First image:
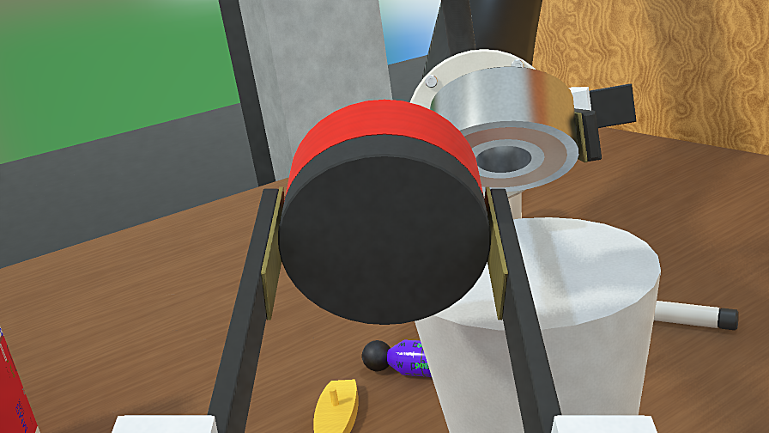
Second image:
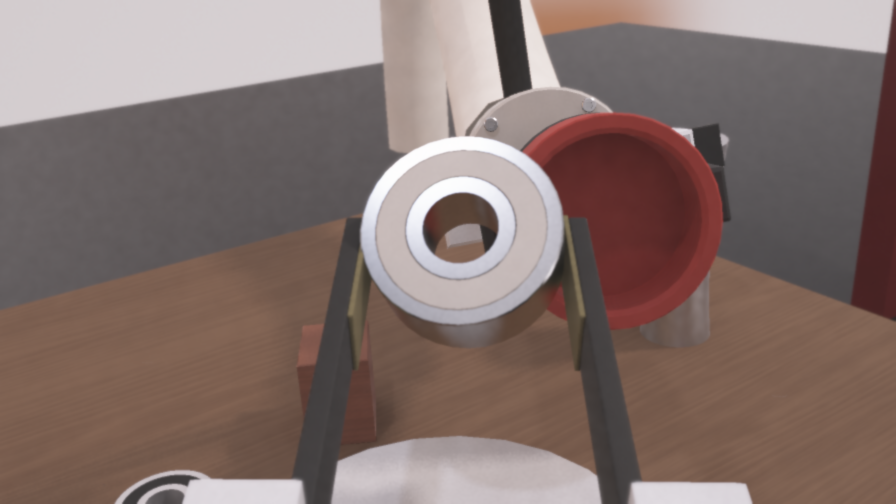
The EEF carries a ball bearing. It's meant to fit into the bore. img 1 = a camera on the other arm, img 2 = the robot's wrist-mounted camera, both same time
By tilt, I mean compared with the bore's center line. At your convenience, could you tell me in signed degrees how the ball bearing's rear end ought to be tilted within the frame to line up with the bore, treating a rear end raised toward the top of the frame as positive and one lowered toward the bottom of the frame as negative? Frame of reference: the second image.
-29.9°
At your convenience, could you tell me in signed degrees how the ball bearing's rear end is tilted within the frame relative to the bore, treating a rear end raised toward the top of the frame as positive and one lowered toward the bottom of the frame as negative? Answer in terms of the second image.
+29.9°
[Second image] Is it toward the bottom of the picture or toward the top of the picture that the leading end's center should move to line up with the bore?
up
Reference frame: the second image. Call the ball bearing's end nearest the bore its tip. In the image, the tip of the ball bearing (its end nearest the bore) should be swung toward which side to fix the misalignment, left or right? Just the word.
left
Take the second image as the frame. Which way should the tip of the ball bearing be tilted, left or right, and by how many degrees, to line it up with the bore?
Left, 6.9 degrees
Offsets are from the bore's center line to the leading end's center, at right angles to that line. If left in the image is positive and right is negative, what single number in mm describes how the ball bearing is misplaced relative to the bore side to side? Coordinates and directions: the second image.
+28.5 mm
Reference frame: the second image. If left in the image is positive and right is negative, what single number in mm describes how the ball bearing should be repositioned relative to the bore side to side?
-28.5 mm
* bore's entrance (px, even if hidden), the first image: [384, 184]
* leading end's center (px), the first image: [503, 159]
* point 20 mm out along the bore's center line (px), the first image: [384, 142]
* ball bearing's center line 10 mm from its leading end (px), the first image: [501, 124]
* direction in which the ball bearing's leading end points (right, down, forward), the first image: [-0.02, 0.91, -0.41]
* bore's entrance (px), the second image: [612, 223]
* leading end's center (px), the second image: [470, 256]
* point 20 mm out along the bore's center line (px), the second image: [631, 238]
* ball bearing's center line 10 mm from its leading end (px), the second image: [463, 237]
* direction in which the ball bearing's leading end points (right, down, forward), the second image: [0.14, 0.35, 0.92]
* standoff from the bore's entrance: 10.4 mm
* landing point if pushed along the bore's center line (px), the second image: [469, 248]
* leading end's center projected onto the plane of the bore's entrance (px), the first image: [509, 182]
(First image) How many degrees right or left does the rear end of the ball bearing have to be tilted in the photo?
5.8° left.
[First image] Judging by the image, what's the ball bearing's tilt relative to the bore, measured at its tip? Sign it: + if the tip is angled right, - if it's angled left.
-5.8°
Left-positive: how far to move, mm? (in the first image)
28.7 mm
